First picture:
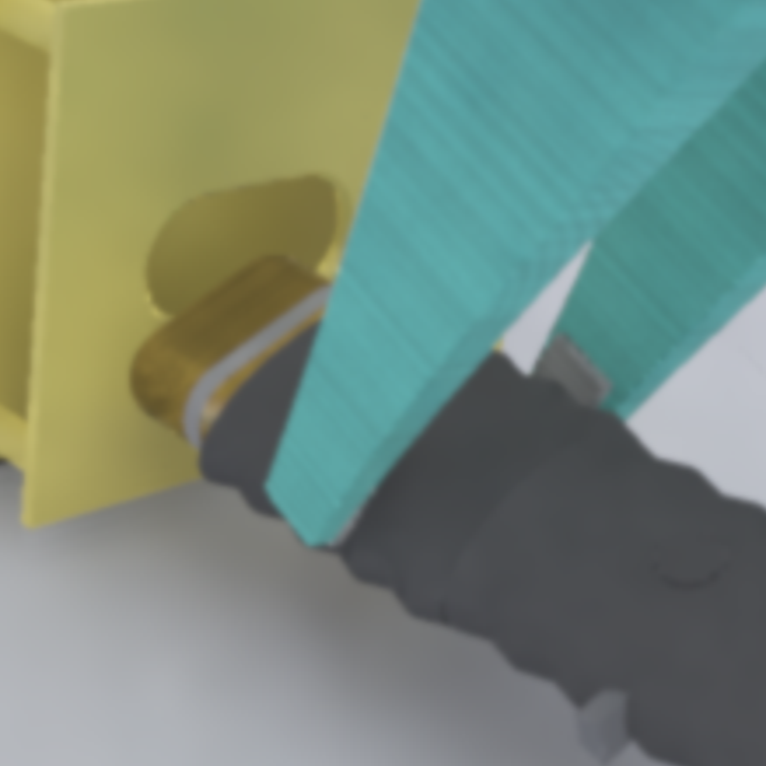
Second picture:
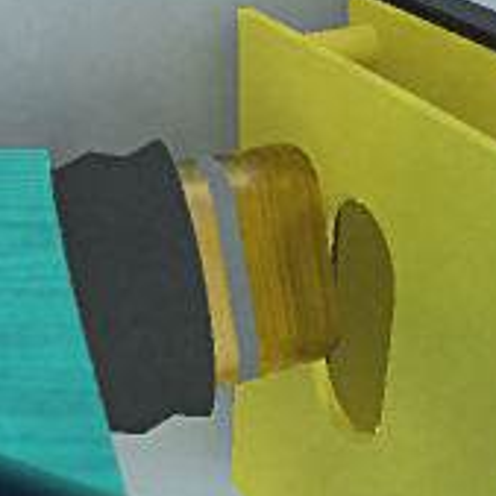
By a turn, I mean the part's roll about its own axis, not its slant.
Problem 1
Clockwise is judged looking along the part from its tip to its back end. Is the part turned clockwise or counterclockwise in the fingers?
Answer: clockwise
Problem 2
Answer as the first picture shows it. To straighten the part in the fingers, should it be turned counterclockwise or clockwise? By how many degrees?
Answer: 30 degrees clockwise
